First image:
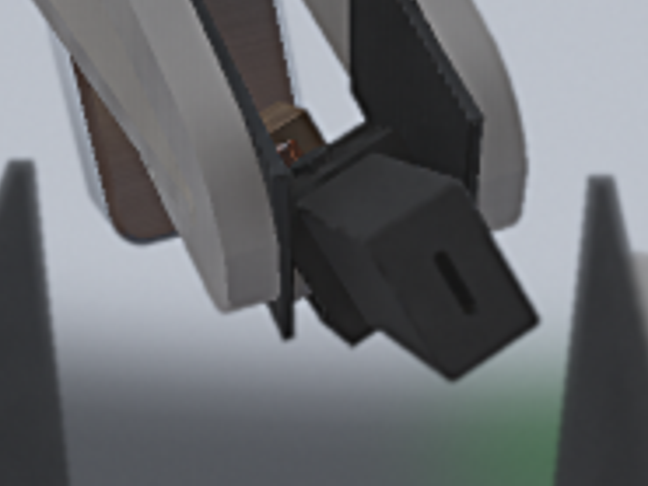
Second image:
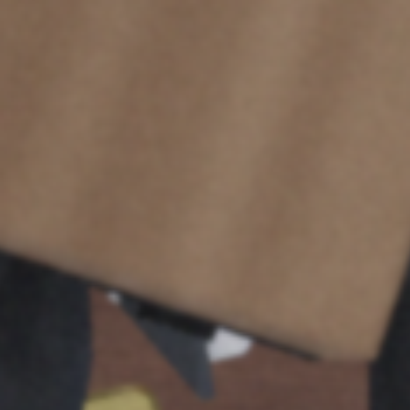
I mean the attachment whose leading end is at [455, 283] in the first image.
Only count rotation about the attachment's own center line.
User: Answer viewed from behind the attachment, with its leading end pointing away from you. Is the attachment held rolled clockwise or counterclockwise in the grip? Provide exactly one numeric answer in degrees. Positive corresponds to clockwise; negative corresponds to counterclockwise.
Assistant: 17.2
